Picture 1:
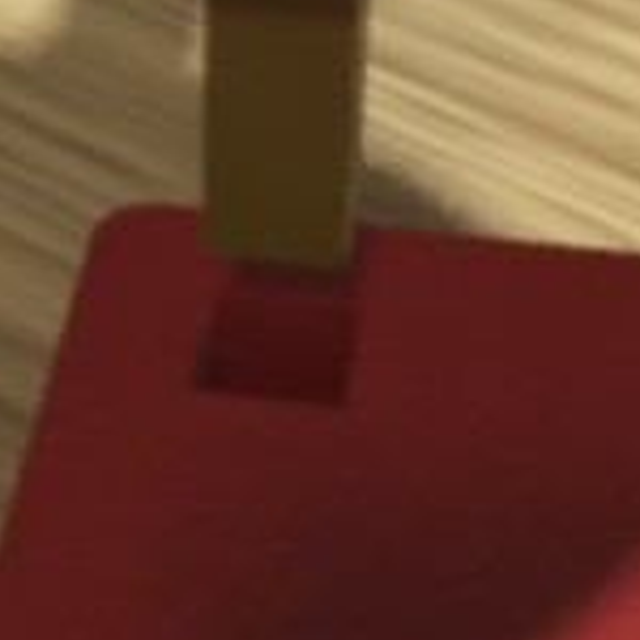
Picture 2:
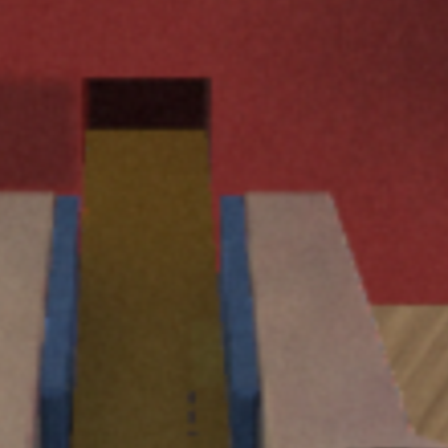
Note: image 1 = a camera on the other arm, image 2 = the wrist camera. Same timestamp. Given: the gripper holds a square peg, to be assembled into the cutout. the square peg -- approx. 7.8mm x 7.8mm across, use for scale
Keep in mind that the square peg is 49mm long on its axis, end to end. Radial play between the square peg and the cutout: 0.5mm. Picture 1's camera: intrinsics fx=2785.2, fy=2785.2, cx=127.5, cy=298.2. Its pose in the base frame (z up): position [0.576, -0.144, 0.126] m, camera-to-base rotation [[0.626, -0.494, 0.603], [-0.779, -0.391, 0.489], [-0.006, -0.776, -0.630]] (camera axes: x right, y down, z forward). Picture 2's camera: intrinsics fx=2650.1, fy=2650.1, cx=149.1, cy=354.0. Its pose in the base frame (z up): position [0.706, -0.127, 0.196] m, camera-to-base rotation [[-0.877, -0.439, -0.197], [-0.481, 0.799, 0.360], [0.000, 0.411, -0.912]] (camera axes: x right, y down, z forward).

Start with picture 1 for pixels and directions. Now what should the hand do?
It's lined up and straight, so push it straight in.
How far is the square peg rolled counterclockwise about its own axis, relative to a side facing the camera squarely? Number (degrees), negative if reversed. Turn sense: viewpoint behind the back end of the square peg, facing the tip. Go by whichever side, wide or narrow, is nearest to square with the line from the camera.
-6.4
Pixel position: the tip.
(281, 223)
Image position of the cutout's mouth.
(276, 348)
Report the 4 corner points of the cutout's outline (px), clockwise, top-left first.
(211, 292), (361, 308), (344, 407), (187, 390)
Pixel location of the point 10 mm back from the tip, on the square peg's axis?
(287, 74)
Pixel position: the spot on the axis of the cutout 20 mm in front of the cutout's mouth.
(286, 60)
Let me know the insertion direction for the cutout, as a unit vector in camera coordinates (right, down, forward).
[0.01, 0.78, 0.63]
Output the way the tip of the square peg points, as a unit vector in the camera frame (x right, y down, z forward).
[0.01, 0.77, 0.64]
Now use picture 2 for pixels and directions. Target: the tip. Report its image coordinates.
(146, 184)
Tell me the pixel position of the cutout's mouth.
(146, 139)
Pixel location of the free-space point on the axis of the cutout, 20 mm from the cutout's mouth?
(146, 247)
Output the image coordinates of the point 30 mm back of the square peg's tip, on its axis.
(148, 374)
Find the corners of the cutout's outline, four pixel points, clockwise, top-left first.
(81, 77), (211, 77), (210, 199), (82, 199)
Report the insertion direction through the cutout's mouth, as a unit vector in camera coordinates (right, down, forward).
[0.00, -0.41, 0.91]
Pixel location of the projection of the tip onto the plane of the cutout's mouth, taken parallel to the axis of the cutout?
(146, 138)
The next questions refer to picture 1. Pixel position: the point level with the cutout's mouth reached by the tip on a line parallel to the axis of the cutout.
(277, 348)
